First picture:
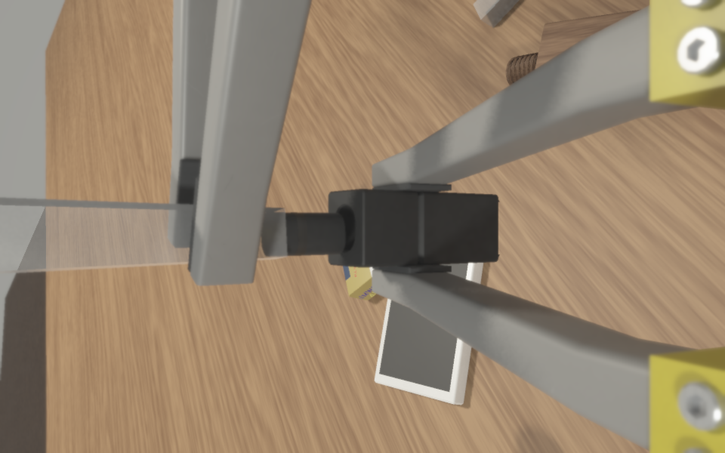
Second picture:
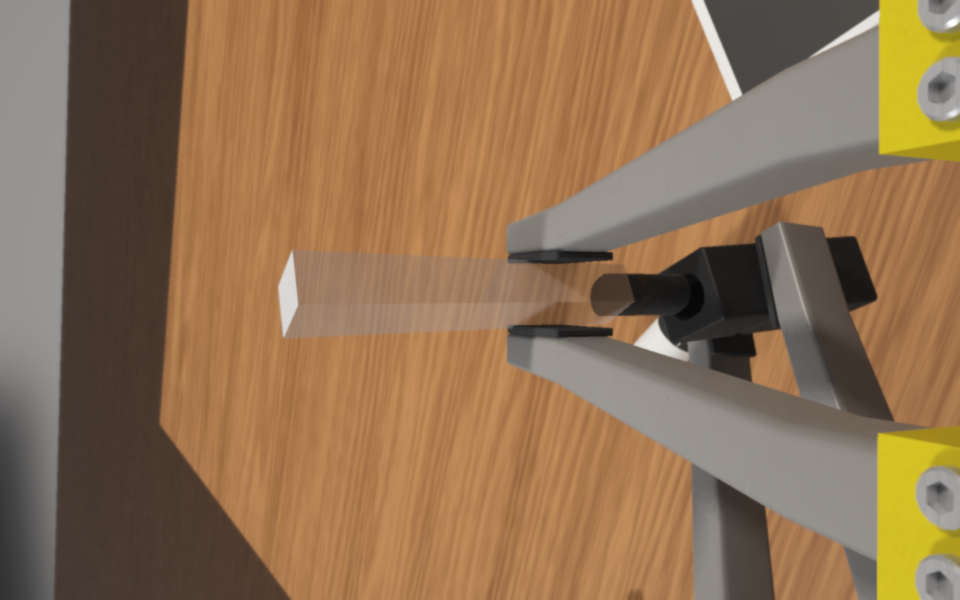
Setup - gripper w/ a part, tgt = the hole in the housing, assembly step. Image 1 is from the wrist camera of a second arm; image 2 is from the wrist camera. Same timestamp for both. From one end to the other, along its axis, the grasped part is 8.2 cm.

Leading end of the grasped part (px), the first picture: [338, 233]
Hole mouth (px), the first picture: [344, 228]
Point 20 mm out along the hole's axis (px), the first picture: [268, 228]
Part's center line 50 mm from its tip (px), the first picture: [117, 235]
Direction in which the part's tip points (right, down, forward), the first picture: [0.87, 0.00, 0.49]
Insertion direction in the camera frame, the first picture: [0.83, 0.00, 0.56]
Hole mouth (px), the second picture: [685, 297]
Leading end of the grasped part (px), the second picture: [676, 294]
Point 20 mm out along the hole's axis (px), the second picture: [606, 305]
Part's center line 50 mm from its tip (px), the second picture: [457, 295]
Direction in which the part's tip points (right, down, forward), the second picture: [0.92, 0.00, 0.40]
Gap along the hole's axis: 1 mm
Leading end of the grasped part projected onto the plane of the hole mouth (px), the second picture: [680, 294]
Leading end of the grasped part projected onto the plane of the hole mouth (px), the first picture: [342, 233]
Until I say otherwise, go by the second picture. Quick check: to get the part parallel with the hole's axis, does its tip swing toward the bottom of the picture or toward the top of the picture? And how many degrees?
Up, 5 degrees
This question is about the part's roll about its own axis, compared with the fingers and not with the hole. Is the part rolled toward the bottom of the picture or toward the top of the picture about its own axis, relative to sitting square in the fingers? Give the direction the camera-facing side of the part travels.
Up
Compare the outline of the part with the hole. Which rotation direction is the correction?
Clockwise
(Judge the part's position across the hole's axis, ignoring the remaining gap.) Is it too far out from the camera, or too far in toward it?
Too far out from the camera, 2 mm.
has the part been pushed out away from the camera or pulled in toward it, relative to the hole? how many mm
pushed out away from the camera, 2 mm
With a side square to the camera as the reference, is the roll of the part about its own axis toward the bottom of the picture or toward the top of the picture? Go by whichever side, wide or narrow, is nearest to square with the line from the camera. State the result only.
Up
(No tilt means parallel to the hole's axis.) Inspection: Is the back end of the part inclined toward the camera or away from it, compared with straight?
The back end is inclined 2° away from the camera.
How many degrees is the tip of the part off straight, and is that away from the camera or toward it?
2°, toward the camera
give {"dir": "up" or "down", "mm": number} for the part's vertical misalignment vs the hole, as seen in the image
{"dir": "up", "mm": 1}
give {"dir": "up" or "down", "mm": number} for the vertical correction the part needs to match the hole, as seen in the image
{"dir": "down", "mm": 1}
